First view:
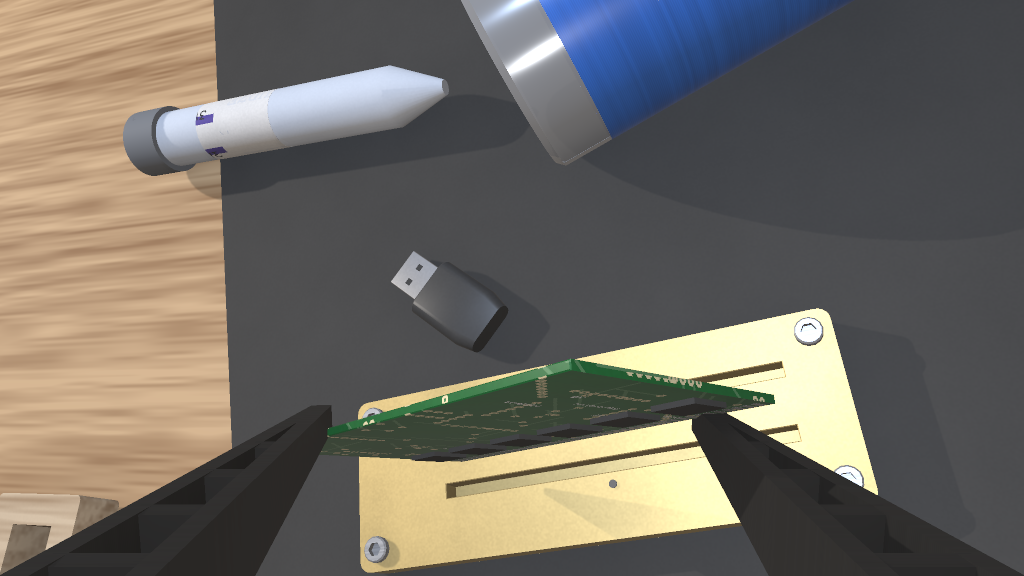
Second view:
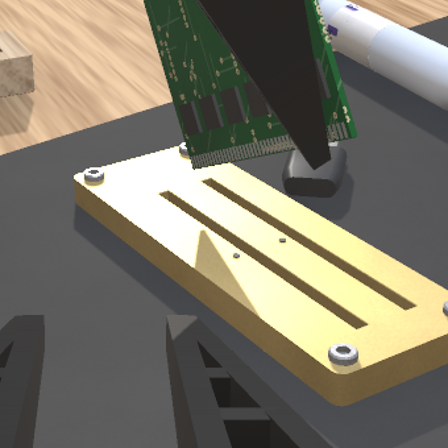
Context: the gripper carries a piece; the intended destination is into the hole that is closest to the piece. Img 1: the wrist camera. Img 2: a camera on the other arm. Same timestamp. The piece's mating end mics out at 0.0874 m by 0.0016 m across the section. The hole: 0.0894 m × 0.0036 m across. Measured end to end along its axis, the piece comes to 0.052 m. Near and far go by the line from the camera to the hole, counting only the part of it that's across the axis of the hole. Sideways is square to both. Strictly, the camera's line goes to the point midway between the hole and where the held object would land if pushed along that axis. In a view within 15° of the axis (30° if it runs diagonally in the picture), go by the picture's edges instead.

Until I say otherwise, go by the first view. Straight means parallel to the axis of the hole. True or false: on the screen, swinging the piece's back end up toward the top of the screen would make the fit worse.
False
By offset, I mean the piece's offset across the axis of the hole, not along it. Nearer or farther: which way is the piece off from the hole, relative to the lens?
Nearer
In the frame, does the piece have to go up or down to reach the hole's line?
It has to go down in the frame.
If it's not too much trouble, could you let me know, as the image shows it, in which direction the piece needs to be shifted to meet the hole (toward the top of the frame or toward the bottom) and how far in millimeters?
Toward the bottom of the frame, 3 mm
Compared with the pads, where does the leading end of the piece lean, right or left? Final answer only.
Right
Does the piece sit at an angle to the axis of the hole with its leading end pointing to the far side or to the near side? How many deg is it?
20 degrees to the near side
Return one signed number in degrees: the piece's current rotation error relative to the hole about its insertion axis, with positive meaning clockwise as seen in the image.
5
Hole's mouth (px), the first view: [610, 464]
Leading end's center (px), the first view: [590, 434]
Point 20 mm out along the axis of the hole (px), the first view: [587, 450]
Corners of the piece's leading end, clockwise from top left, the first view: [467, 454], [763, 396], [765, 405], [467, 460]
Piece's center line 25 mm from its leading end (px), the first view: [502, 426]
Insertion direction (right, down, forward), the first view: [0.37, 0.34, 0.87]
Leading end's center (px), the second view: [264, 155]
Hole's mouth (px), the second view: [250, 251]
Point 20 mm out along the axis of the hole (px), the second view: [251, 183]
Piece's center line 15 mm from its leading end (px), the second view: [247, 99]
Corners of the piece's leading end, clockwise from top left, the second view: [196, 169], [200, 168], [353, 137], [347, 139]
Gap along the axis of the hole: 2.9 cm
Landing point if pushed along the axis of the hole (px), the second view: [263, 255]
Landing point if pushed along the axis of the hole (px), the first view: [623, 455]
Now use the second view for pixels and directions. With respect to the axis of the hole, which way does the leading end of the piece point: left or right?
Right
